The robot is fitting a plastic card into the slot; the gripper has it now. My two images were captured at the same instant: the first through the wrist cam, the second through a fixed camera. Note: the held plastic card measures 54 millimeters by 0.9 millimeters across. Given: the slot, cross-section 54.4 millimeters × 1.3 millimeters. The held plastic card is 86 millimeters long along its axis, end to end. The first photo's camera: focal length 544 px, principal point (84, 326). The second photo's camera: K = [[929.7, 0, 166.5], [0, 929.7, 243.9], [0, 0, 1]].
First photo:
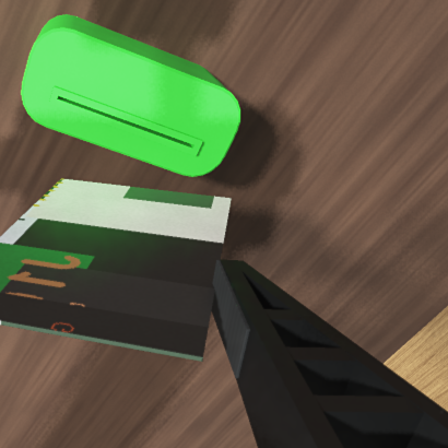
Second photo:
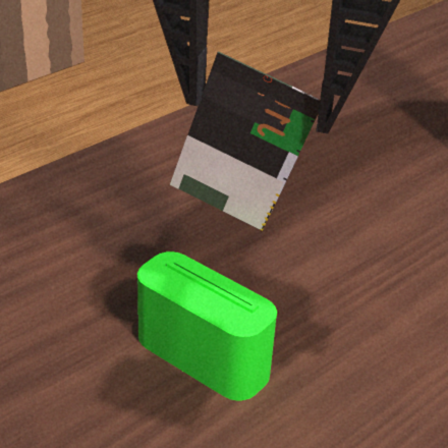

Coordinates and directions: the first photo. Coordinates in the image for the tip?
(143, 189)

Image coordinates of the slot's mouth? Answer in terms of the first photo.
(127, 122)

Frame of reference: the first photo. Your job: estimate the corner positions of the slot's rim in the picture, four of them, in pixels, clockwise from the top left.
(60, 96), (192, 144), (190, 147), (59, 100)

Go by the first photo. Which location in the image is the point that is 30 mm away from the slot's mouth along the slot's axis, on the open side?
(133, 146)

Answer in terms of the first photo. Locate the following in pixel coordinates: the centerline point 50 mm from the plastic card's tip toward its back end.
(104, 254)

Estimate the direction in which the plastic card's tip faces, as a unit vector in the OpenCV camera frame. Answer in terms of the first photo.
[0.28, -0.52, 0.81]

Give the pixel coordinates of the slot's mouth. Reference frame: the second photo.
(211, 283)

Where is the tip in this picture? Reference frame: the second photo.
(216, 207)

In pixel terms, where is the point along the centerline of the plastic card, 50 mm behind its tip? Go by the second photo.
(245, 135)

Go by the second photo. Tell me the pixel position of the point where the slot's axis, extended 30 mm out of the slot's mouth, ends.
(213, 240)

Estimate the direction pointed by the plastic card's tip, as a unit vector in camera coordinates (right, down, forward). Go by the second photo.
[-0.25, 0.67, 0.70]

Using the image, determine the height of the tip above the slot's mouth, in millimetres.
44 mm

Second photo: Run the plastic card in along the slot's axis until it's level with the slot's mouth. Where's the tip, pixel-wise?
(212, 272)

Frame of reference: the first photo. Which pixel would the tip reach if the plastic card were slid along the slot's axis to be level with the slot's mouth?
(132, 147)

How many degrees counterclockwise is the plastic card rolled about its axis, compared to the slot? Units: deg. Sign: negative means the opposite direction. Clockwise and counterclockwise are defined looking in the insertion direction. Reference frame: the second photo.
18

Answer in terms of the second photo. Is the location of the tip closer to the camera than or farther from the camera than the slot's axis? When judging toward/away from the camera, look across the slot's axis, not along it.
farther

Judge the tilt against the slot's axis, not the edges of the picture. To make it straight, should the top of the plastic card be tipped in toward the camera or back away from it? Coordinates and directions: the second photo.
It should be tipped 7 degrees back away from the camera.

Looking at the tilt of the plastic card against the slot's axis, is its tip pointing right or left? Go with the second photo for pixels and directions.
left
